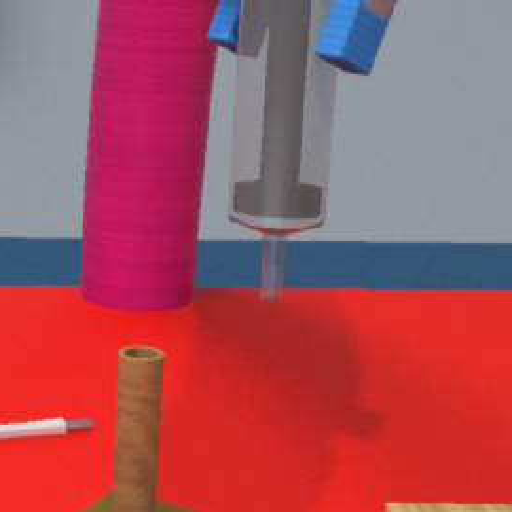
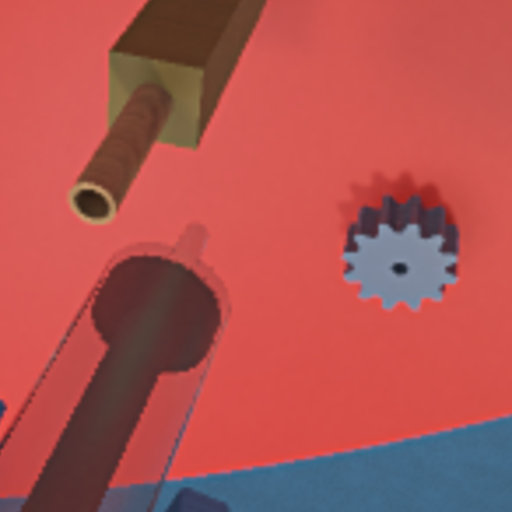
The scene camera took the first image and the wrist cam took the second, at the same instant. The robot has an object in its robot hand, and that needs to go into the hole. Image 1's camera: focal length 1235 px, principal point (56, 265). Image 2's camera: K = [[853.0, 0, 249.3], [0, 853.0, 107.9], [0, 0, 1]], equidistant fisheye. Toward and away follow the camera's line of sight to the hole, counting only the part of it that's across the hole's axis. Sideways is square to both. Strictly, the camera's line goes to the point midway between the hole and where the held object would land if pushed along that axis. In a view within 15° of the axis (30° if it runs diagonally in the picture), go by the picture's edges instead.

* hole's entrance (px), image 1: (141, 353)
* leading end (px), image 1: (270, 298)
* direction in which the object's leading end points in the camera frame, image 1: [-0.04, 0.98, 0.19]
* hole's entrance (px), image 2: (92, 204)
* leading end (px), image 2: (197, 232)
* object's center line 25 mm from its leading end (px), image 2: (152, 323)
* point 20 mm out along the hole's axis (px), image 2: (55, 266)
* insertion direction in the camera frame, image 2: [0.21, -0.51, 0.83]
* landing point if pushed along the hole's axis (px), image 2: (218, 183)
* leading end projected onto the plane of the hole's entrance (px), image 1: (265, 361)

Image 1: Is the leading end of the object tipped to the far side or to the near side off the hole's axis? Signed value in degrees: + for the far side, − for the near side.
-4

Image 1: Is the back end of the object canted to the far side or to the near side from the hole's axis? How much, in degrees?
far side, 4°

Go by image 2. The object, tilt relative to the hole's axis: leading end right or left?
right

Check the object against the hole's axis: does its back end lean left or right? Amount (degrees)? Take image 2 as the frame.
left, 3°
